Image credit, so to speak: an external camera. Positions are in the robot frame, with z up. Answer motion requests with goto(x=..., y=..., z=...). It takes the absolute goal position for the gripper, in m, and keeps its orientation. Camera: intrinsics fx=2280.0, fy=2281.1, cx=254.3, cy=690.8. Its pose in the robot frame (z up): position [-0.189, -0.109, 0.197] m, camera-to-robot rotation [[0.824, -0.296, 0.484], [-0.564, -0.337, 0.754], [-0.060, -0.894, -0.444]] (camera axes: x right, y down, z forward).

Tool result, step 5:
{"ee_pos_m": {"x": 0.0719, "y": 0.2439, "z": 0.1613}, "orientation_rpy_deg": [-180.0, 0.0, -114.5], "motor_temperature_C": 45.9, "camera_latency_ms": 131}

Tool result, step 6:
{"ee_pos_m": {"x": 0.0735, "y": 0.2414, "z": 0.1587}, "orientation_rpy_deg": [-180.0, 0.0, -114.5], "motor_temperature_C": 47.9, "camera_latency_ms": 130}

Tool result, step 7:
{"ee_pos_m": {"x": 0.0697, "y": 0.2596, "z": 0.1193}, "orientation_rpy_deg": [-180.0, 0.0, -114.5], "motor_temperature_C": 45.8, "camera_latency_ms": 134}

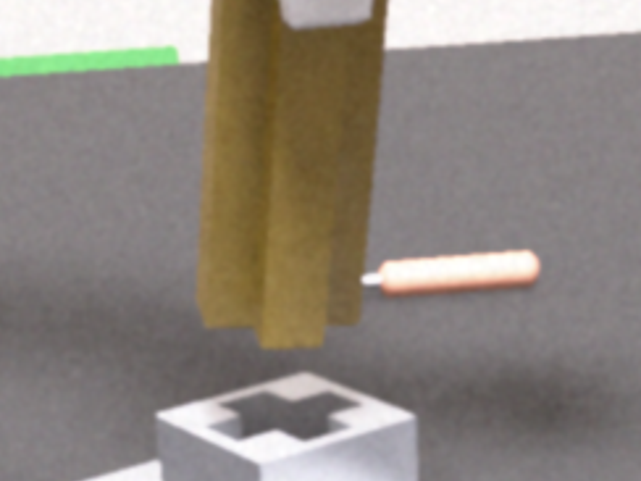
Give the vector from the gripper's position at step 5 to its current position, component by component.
{"x": -0.0022, "y": 0.0157, "z": -0.0420}

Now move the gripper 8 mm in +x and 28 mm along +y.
goto(x=0.0777, y=0.2876, z=0.1193)
